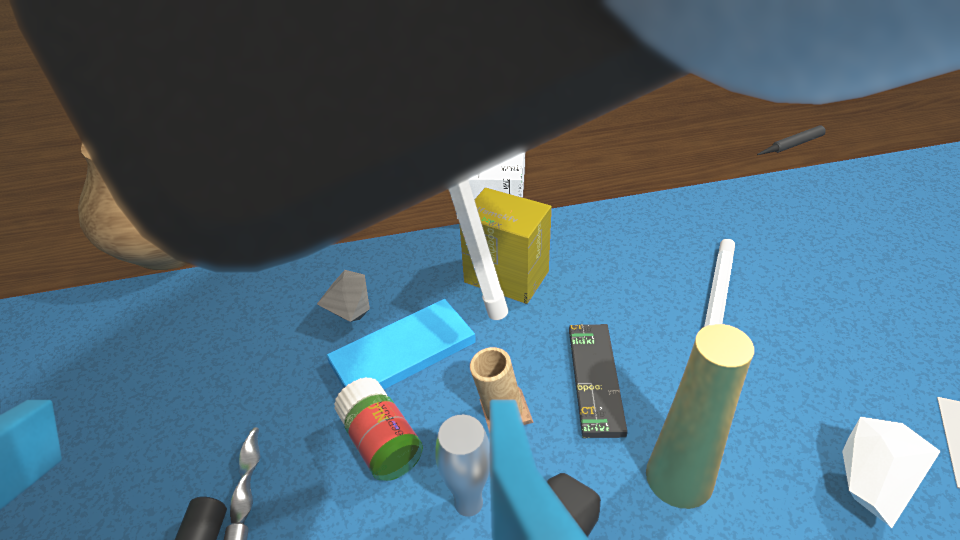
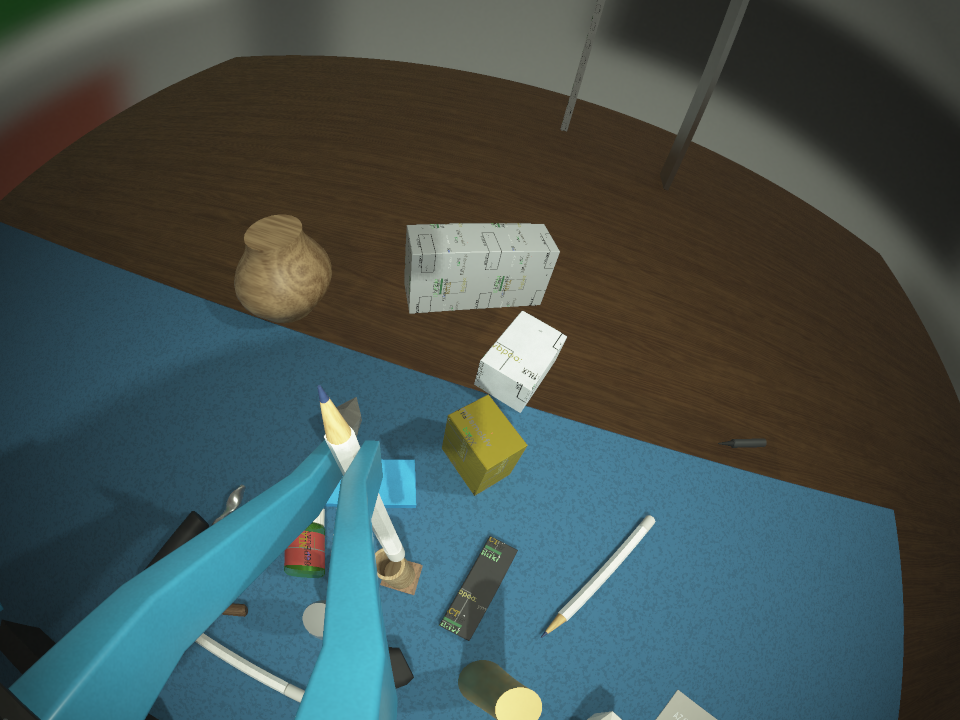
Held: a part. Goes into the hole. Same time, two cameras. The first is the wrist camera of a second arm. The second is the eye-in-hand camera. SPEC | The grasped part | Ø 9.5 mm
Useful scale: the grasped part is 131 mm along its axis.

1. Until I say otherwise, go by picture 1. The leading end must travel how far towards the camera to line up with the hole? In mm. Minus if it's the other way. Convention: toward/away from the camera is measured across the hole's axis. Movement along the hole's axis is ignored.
3
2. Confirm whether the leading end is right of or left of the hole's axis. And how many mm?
Right, 11 mm
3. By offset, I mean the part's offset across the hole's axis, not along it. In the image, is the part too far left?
No
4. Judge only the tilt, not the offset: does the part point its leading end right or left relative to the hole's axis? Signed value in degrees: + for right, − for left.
1
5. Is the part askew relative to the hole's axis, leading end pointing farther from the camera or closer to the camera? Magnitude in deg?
Closer, 7°
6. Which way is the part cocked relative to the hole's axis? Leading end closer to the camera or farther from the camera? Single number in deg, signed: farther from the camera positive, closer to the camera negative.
-7
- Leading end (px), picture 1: (498,314)
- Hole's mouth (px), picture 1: (490,363)
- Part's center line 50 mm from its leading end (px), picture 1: (472,228)
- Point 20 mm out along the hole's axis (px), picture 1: (482,338)
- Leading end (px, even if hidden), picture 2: (396,554)
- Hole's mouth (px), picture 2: (387,563)
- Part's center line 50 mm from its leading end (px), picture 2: (376,515)
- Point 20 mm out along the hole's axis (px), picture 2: (380,556)
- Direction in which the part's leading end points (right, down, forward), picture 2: [-0.01, 0.72, 0.70]
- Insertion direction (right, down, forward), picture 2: [0.00, 0.63, 0.78]
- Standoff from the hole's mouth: 30 mm
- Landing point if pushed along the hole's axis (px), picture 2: (405,564)
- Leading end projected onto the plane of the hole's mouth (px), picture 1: (509,353)
